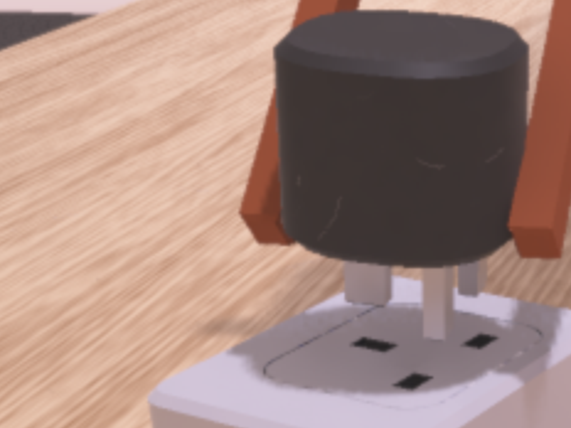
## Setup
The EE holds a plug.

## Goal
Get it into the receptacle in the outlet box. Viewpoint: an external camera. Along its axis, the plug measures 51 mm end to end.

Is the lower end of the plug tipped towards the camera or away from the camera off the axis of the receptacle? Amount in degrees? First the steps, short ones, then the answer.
Lower end at [407, 306]
50 mm back along its center line: [403, 38]
If it were straight, that would be at [388, 36]
The difference has a component of 2.0 px towards the camera
At about 1.14 px/mm, that's 2.0 / 1.14 = 1.8 mm
Its rear end leans asin(1.8 / 50) = 2° that way, so its lower end points away from the camera
So: Away, 2 deg

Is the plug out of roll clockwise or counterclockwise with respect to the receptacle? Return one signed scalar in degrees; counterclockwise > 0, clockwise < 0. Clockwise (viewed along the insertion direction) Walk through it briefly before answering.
Across its lower end, its midline runs from [348, 299] to [466, 313]
Matched to the receptacle, that would run from [357, 293] to [458, 320]
So it's rolled about 18° counterclockwise
So: 18

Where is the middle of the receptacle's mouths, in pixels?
[406, 351]

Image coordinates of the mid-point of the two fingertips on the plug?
[398, 240]

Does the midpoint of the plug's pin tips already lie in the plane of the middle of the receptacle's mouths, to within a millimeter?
No

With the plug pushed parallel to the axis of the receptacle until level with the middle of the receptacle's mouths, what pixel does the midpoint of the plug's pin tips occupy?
[410, 349]
